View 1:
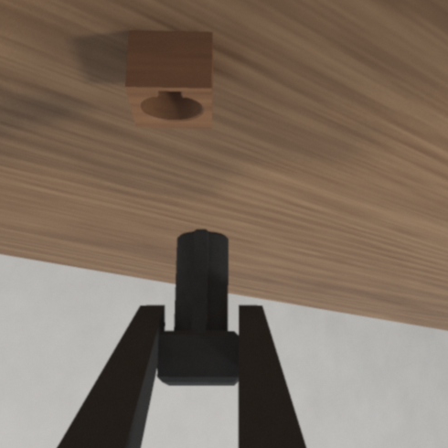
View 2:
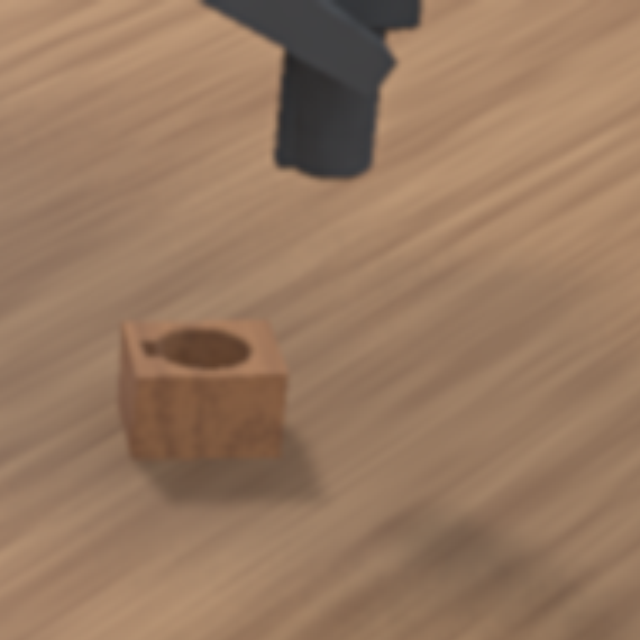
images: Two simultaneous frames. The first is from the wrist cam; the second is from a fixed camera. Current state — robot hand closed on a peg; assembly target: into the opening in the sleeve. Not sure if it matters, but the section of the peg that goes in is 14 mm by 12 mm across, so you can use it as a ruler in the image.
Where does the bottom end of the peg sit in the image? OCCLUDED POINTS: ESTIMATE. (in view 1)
(202, 236)
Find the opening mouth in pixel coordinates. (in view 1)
(171, 109)
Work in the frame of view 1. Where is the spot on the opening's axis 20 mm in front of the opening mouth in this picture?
(168, 195)
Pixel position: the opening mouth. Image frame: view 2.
(204, 347)
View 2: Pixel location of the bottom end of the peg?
(329, 165)
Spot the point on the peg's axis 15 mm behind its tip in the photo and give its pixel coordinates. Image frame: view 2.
(340, 64)
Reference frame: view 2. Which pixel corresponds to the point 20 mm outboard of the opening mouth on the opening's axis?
(214, 218)
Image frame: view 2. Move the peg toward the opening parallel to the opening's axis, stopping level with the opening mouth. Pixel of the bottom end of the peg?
(313, 324)
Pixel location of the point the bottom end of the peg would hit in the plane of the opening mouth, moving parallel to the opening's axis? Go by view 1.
(205, 138)
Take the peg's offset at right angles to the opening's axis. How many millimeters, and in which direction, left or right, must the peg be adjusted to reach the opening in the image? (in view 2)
15.5 mm, left
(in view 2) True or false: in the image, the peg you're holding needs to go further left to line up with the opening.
True
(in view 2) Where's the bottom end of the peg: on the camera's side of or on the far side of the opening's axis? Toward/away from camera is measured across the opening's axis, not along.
Far side
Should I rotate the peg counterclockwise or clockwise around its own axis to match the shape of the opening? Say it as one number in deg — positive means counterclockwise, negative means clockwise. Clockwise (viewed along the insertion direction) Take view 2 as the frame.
-1.8
